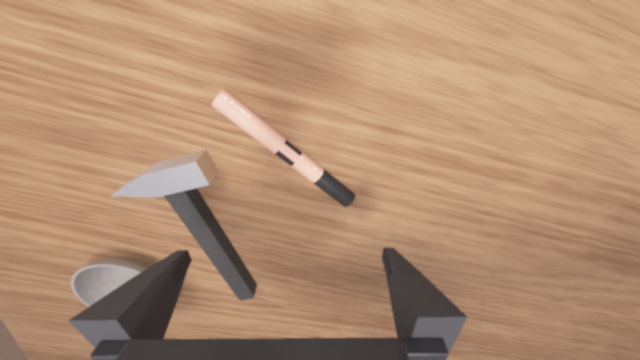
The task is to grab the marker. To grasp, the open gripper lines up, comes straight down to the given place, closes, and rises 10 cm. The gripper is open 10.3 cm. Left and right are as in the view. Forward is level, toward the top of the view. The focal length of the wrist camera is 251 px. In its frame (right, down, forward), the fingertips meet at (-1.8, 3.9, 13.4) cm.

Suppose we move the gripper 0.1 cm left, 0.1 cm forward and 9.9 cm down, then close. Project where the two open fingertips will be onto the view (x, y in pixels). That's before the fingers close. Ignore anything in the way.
(238, 165) and (357, 163)

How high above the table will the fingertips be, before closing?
0.8 cm

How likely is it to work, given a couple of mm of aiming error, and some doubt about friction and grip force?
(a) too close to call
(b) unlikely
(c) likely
a
